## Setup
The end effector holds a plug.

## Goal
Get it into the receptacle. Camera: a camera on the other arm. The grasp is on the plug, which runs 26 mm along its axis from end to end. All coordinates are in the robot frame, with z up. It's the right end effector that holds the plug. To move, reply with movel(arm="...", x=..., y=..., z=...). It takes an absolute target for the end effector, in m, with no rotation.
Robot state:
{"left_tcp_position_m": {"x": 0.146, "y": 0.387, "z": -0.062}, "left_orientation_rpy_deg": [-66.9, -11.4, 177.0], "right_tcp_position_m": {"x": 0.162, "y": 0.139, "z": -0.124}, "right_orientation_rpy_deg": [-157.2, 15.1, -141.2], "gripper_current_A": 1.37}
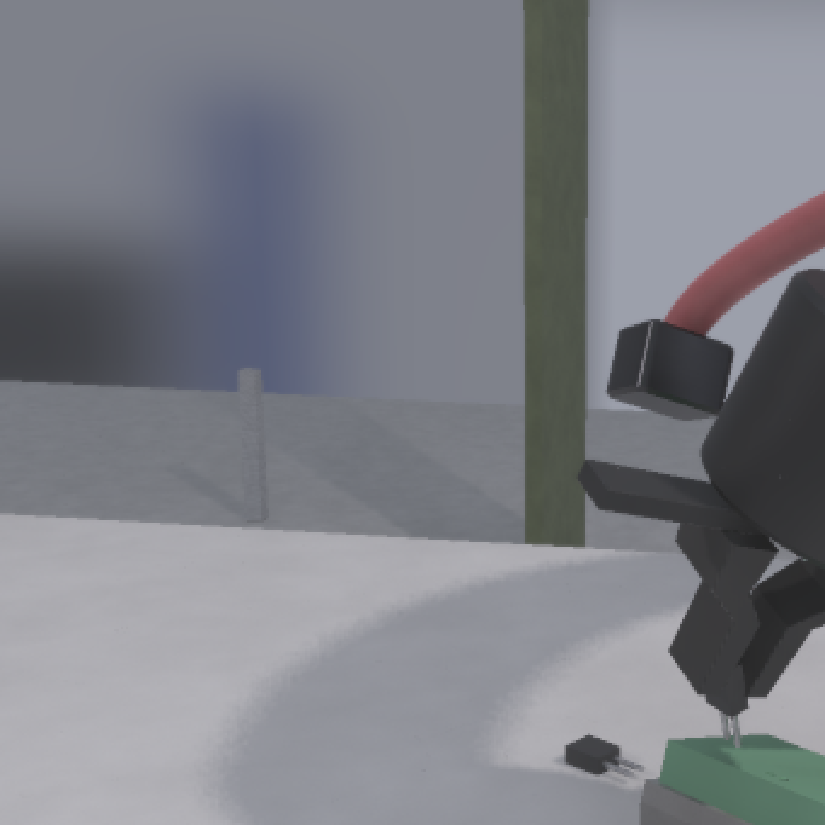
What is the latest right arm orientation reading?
[-157.2, 15.1, -141.2]
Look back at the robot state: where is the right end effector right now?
{"x": 0.162, "y": 0.139, "z": -0.124}
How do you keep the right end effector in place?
movel(arm="right", x=0.162, y=0.139, z=-0.124)
